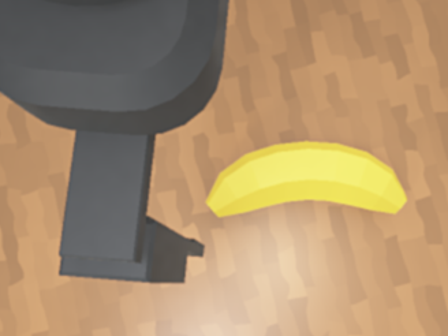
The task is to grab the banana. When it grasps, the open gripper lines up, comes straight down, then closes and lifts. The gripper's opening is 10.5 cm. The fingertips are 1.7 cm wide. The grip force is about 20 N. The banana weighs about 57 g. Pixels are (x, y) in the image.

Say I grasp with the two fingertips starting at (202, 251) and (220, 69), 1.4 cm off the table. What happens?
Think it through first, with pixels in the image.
Way in: clear.
The fingers overlap it by 0.7 cm from their tips.
They meet a corner or a slope.
That's too steep for friction to hold.
Answer: It slips out as the fingers close.
